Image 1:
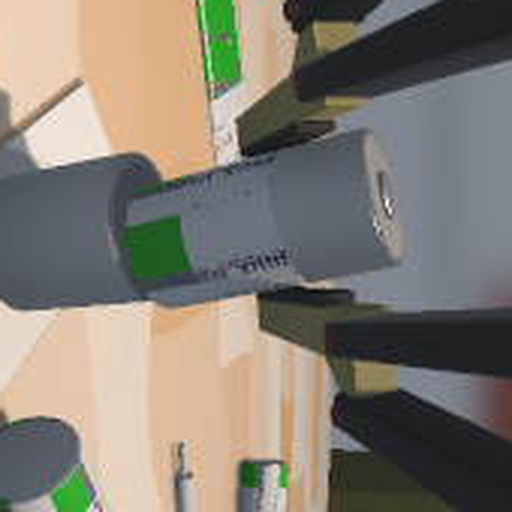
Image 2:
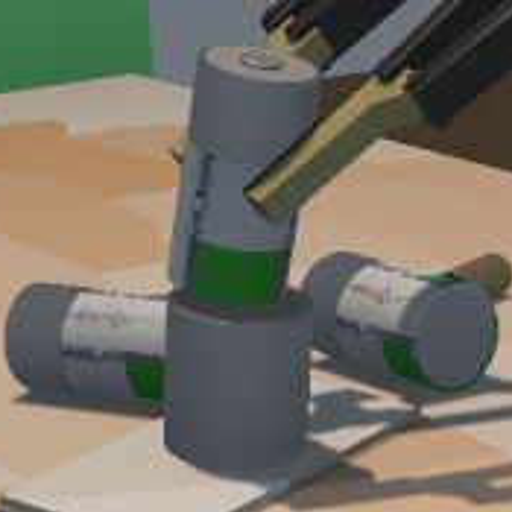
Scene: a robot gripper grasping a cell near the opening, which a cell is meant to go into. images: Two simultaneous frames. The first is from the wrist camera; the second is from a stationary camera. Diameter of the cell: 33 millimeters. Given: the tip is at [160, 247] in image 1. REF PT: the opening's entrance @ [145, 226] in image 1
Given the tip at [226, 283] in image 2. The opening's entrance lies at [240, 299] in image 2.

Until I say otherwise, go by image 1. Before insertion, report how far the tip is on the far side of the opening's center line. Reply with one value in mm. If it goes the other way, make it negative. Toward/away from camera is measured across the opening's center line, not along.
1

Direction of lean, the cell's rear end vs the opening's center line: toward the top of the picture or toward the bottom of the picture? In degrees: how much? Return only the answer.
Up, 6°

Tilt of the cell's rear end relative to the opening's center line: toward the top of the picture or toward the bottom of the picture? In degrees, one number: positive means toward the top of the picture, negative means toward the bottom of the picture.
6

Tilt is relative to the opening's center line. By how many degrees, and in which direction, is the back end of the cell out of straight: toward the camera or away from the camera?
4°, toward the camera

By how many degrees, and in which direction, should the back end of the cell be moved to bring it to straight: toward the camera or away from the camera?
4°, away from the camera
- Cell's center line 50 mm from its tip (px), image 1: [340, 206]
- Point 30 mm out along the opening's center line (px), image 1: [253, 212]
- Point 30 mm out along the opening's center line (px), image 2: [244, 191]
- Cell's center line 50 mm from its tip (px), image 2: [254, 104]
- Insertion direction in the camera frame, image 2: [-0.05, 0.89, 0.46]
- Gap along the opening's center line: 3 mm
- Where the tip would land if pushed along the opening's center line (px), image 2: [225, 293]
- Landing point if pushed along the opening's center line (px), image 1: [150, 248]

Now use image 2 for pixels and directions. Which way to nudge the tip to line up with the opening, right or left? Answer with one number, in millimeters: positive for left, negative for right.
-4

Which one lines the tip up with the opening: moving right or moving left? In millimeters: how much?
Right, 4 mm

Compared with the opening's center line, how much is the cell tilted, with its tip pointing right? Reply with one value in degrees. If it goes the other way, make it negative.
-7

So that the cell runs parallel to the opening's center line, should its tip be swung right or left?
Right
